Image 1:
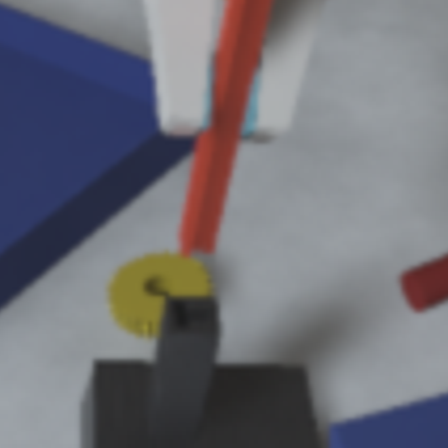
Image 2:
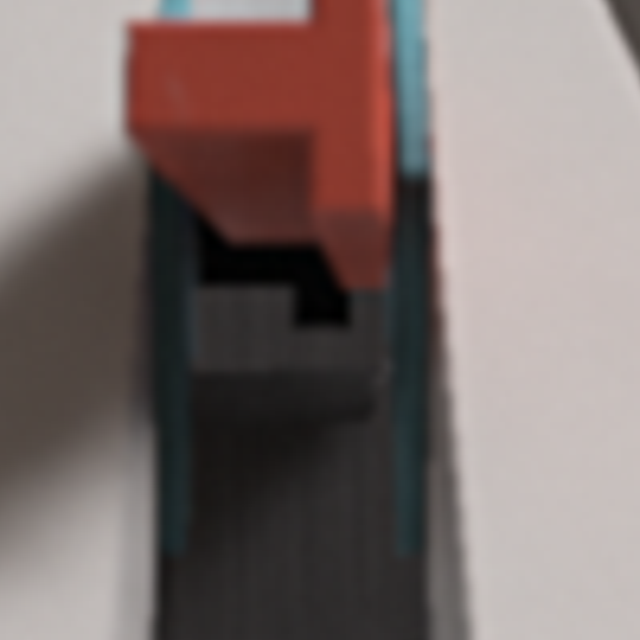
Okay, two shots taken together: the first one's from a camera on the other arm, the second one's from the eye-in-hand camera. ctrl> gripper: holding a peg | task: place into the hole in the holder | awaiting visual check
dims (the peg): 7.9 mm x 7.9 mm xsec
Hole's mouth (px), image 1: (193, 314)
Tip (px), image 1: (196, 248)
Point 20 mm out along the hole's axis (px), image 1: (205, 253)
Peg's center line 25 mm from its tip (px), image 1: (215, 157)
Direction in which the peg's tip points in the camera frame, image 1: [-0.25, 0.80, 0.54]
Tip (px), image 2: (312, 206)
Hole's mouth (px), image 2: (269, 245)
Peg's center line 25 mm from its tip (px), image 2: (299, 177)
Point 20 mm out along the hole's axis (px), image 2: (267, 196)
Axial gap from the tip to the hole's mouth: 21 mm
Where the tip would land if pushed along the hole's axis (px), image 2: (310, 256)
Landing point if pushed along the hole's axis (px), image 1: (183, 312)
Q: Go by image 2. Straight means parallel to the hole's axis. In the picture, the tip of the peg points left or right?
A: right
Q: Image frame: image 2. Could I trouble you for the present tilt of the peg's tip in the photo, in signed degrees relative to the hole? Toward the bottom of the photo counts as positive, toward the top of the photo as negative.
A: -5°
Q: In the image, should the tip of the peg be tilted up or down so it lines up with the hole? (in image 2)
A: down
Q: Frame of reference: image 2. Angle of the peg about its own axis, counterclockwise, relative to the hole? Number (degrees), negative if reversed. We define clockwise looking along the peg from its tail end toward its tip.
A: -1
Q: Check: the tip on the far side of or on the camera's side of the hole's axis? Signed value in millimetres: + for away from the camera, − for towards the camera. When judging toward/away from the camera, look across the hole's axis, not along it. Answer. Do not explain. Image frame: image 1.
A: 0
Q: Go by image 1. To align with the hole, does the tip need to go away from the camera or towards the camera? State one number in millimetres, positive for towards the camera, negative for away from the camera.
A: 0
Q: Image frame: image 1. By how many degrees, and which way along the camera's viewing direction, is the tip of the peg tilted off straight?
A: 5° toward the camera
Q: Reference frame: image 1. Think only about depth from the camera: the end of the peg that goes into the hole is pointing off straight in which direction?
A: Toward the camera
